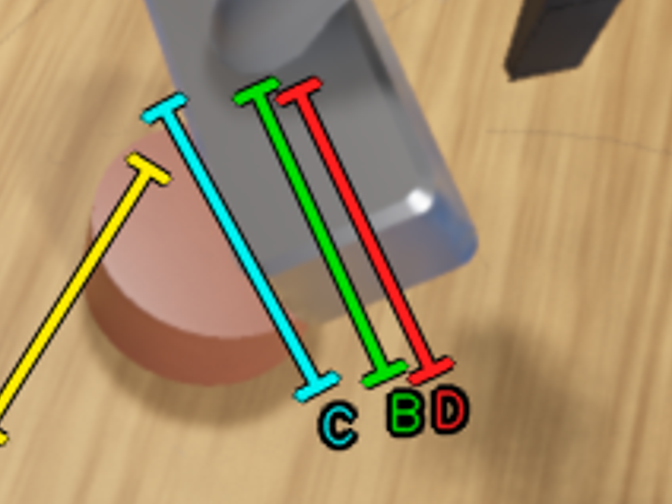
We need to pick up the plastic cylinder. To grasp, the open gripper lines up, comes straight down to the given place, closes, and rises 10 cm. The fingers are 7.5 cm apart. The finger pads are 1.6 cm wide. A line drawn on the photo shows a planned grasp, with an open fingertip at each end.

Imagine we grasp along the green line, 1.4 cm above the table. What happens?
It slips out as the fingers close.
